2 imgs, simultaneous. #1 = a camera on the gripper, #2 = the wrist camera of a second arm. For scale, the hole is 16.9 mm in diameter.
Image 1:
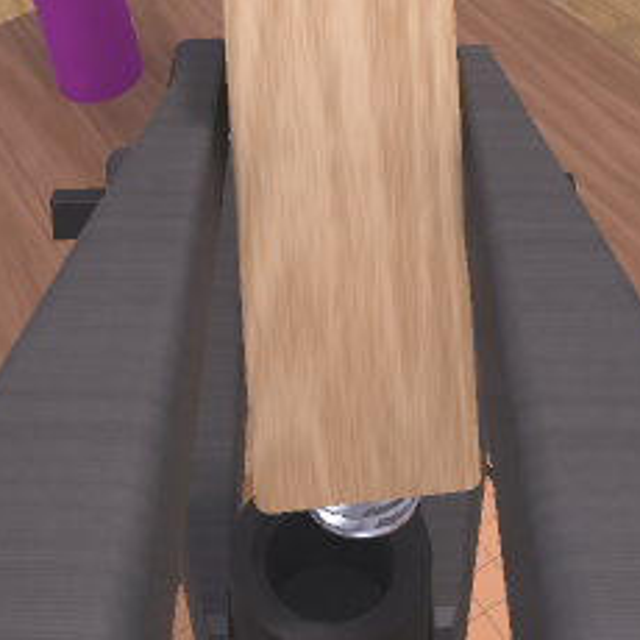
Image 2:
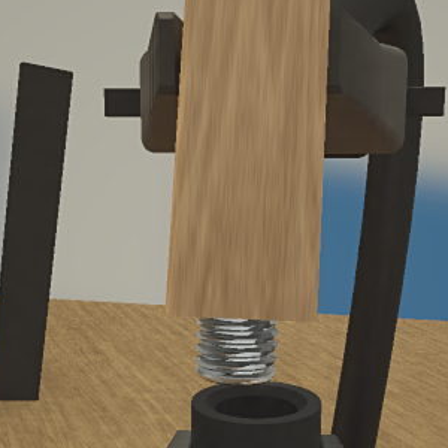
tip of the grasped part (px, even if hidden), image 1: (360, 487)
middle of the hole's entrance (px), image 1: (330, 550)
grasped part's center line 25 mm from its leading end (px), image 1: (352, 343)
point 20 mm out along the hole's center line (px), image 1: (329, 438)
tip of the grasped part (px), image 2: (235, 374)
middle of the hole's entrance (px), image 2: (256, 400)
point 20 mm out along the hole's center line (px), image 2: (257, 303)
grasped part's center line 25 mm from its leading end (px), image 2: (242, 246)
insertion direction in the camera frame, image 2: [0.00, 0.98, 0.20]
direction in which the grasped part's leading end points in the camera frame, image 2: [-0.05, 0.98, 0.20]
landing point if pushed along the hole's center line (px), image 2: (235, 406)
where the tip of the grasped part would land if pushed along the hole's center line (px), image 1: (360, 523)
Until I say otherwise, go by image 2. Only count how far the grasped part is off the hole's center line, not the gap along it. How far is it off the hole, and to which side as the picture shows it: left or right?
4.2 mm to the left
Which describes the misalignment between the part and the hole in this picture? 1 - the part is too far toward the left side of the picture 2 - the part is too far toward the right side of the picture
1
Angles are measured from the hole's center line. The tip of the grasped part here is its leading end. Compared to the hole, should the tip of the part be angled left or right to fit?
Right.
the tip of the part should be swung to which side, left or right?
right
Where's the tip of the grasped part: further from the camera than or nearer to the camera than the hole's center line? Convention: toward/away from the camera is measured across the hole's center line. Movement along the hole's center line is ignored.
nearer
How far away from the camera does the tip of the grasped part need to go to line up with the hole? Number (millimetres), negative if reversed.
3.7
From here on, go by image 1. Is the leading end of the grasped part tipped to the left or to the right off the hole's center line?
right
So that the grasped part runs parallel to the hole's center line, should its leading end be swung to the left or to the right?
left
